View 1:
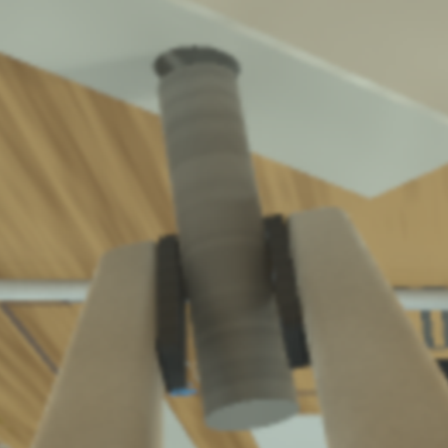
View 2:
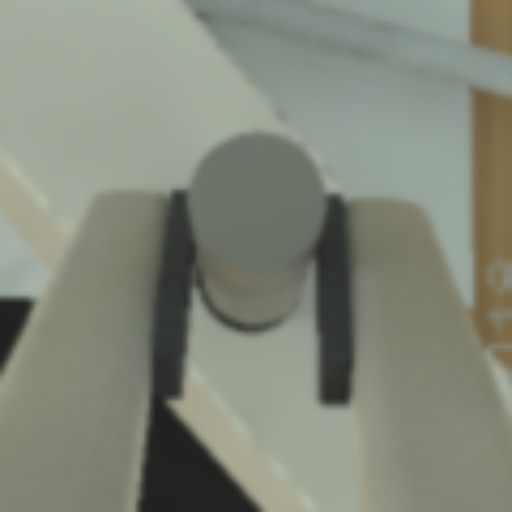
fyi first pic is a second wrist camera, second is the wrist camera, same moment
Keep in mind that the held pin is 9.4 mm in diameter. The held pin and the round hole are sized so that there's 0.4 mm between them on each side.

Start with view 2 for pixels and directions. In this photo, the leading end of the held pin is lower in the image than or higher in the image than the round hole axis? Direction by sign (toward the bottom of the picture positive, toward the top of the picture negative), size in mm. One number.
-0.2
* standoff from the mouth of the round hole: 2.1 mm
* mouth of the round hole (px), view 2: (250, 277)
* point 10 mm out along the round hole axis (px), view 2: (271, 265)
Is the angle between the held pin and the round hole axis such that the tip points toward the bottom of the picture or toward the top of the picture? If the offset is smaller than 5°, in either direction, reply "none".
none
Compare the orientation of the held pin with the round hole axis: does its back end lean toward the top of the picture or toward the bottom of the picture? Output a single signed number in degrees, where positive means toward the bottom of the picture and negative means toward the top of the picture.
-1
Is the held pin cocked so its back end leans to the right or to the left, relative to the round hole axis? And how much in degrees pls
10° left
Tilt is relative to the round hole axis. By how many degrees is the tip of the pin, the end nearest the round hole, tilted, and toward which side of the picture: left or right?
10° to the right
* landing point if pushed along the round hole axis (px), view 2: (250, 275)
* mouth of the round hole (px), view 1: (196, 68)
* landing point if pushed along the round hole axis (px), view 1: (197, 69)
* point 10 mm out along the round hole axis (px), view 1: (193, 146)
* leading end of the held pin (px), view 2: (254, 273)
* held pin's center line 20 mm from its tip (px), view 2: (255, 239)
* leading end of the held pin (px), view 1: (196, 85)
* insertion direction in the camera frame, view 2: [-0.17, 0.12, 0.98]
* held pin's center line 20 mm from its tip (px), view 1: (224, 247)
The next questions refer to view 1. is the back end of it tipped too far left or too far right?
right
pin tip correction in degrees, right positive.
10
